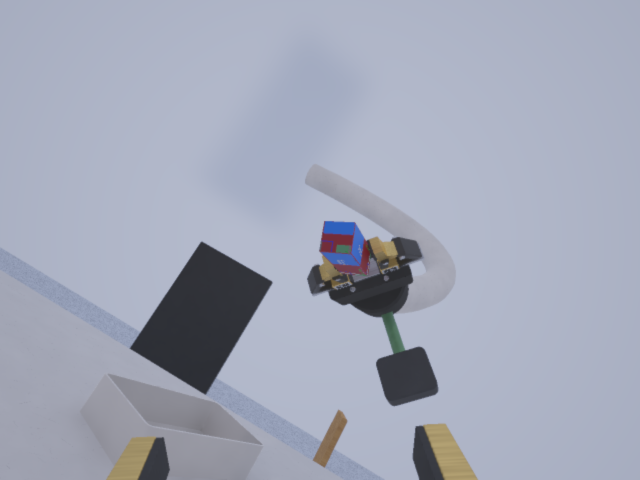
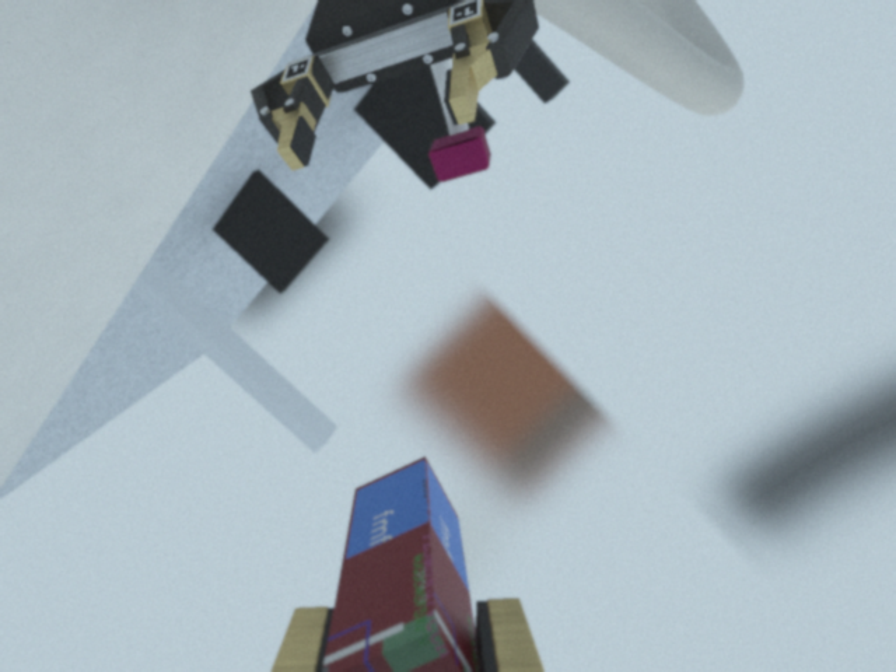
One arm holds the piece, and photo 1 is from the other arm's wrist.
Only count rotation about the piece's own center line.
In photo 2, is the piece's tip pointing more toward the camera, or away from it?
Away

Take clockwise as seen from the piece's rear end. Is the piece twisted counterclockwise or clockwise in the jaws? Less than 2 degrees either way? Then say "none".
Counterclockwise

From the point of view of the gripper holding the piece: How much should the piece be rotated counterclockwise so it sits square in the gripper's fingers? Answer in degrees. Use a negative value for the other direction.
-25

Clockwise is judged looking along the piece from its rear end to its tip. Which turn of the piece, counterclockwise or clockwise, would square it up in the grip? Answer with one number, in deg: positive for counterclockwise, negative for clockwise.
-25
